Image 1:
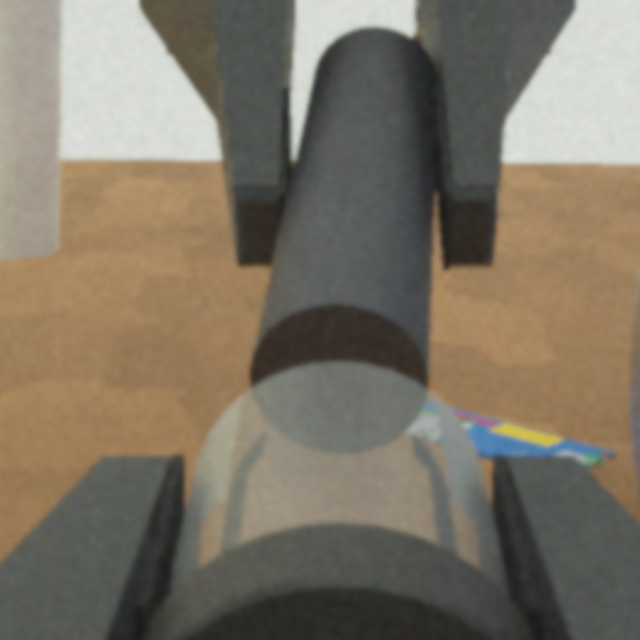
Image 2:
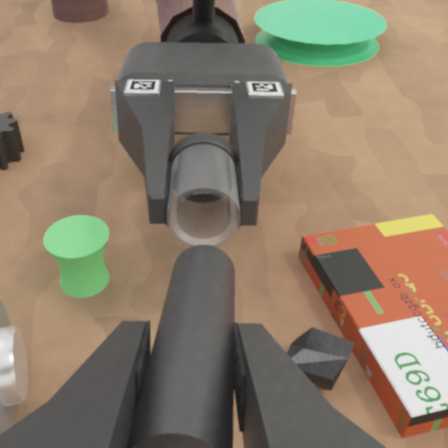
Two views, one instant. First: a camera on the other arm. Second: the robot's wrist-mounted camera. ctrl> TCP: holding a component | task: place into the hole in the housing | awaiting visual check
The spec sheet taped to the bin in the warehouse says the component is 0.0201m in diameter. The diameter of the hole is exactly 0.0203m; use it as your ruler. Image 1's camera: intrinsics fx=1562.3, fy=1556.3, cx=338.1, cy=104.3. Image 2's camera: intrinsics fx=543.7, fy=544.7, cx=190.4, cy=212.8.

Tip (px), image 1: (338, 381)
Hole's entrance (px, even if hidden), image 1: (338, 501)
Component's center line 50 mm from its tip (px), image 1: (363, 177)
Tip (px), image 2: (203, 273)
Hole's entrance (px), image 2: (203, 219)
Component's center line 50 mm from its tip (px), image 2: (191, 367)
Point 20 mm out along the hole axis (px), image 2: (203, 253)
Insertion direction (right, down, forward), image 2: [0.01, -0.55, 0.83]
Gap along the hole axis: 0.0306 m
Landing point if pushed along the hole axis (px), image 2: (203, 219)
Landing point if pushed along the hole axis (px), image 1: (338, 501)
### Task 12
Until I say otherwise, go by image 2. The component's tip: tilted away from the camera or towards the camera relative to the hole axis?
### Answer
Away
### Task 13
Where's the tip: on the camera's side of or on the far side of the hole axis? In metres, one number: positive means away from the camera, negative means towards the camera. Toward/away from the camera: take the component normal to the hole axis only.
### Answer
0.0000
